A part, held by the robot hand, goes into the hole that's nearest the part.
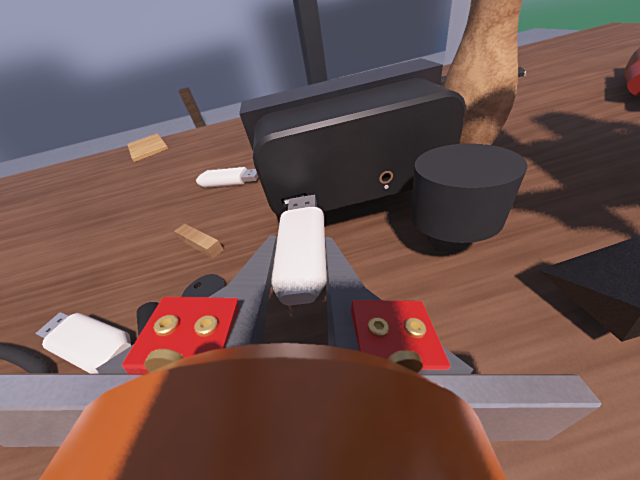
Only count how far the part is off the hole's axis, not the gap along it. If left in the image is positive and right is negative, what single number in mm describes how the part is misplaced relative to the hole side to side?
-3.8 mm
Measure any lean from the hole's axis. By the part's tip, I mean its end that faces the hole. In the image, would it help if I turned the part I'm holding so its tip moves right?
No
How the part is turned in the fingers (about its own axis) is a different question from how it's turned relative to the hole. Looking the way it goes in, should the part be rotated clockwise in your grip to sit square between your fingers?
Yes
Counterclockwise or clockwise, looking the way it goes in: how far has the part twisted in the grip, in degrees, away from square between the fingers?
counterclockwise, 14 degrees
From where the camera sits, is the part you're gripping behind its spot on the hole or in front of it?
In front
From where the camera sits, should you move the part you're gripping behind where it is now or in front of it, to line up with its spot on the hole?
Behind
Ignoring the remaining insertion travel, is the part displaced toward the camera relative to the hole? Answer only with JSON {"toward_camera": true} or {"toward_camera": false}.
{"toward_camera": true}
